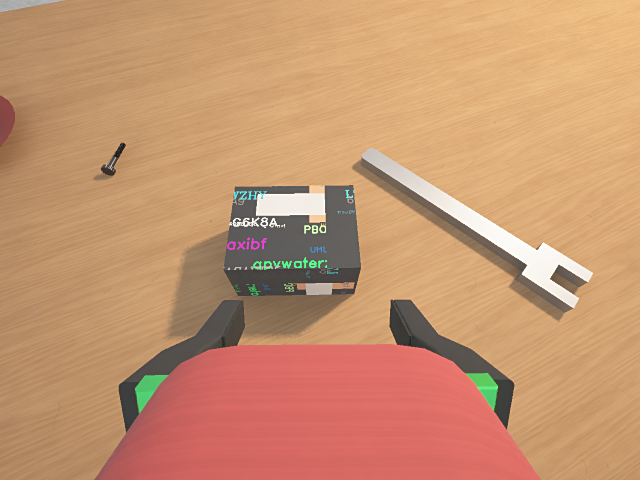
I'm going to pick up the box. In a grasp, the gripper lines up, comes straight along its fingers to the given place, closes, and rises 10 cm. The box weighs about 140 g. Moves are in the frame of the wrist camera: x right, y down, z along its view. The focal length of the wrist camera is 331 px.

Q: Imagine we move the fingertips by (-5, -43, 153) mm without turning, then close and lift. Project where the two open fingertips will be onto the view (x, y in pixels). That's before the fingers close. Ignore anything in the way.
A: (277, 227) and (348, 226)

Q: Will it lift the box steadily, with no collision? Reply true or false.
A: false

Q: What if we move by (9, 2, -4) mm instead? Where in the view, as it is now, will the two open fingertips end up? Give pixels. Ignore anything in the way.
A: (264, 321) and (414, 321)

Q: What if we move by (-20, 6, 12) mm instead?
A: (206, 320) and (340, 320)

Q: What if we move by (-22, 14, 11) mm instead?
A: (202, 338) and (337, 337)

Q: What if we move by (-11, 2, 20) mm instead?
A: (230, 309) and (358, 308)

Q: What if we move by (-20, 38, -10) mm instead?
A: (188, 413) and (345, 412)

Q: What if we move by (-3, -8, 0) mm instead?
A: (237, 295) and (383, 294)

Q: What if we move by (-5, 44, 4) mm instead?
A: (236, 411) and (377, 410)

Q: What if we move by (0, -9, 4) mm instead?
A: (246, 291) and (387, 290)
